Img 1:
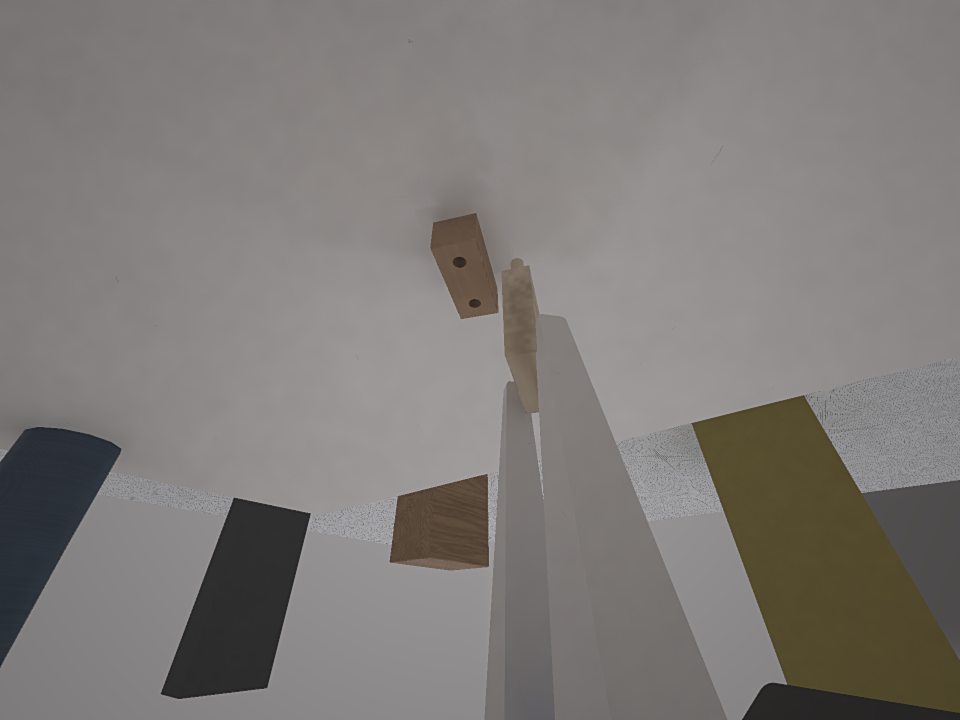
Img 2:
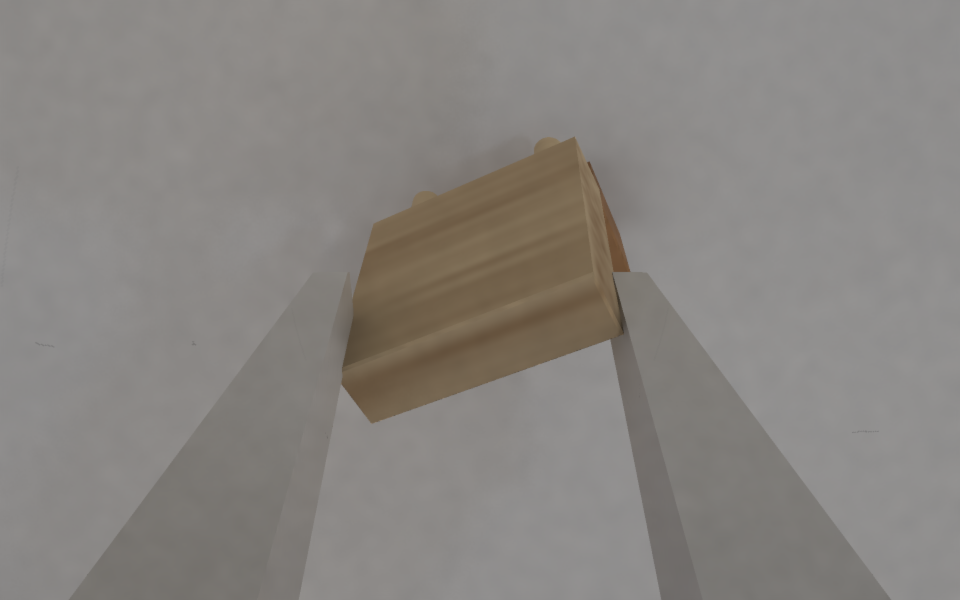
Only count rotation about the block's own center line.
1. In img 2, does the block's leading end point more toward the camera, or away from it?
Away
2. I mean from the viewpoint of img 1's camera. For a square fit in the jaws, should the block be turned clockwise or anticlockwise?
Clockwise
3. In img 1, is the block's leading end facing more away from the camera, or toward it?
Away
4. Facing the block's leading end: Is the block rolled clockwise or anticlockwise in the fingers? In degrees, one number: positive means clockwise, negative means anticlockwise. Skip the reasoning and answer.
26
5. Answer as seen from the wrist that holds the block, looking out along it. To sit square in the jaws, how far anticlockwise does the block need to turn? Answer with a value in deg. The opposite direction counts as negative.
-26
